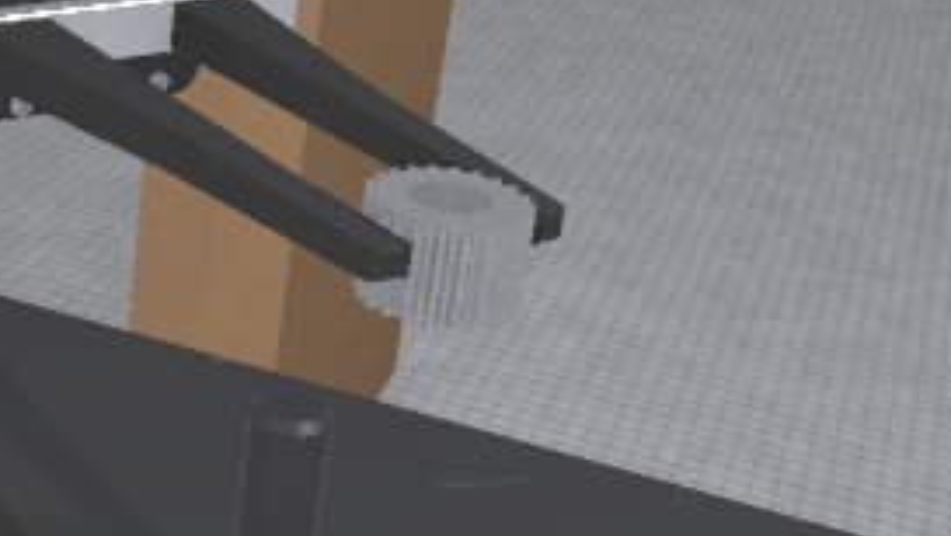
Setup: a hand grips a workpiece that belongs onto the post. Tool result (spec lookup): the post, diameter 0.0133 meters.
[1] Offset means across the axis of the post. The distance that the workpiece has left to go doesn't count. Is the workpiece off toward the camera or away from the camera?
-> away from the camera
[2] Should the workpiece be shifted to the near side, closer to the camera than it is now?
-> Yes
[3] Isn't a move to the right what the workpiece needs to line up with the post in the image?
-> No
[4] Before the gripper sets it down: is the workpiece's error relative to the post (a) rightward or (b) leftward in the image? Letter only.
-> a
